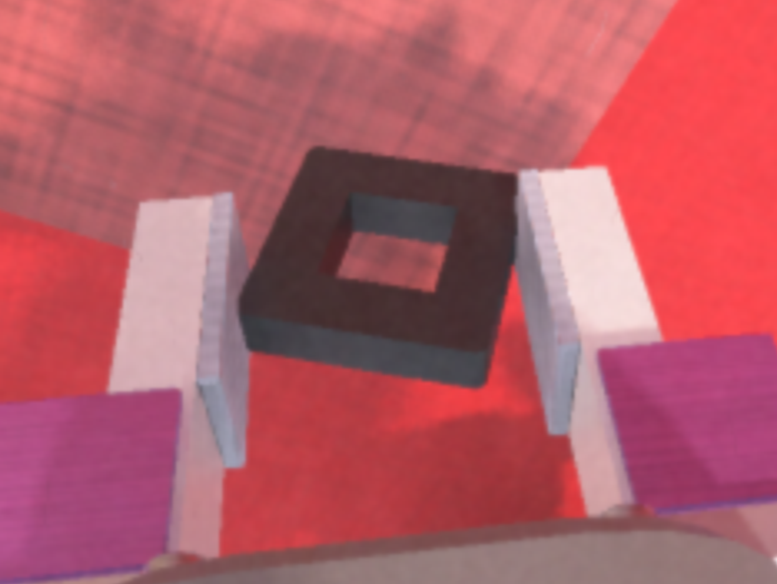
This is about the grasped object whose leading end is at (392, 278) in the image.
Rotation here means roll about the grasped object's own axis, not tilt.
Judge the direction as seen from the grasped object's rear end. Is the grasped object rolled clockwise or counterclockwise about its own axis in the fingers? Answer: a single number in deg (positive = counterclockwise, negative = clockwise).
-18
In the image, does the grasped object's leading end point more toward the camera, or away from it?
Away
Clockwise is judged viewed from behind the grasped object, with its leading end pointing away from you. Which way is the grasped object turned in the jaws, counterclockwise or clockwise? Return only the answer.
Clockwise
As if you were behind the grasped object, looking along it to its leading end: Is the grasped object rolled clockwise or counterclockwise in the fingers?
Clockwise
